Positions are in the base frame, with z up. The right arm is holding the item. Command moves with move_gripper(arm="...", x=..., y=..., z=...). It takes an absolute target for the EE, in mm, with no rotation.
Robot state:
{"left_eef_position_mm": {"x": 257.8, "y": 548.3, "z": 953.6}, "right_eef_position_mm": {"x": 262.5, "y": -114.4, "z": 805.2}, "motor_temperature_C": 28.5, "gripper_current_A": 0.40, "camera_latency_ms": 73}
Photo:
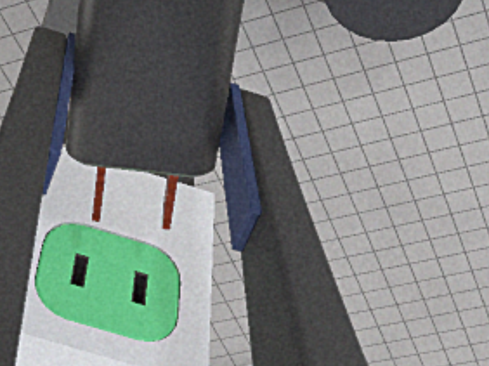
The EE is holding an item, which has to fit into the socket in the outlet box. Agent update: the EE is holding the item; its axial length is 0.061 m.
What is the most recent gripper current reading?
0.40 A
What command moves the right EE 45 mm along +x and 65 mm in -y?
move_gripper(arm="right", x=307.5, y=-179.4, z=805.2)
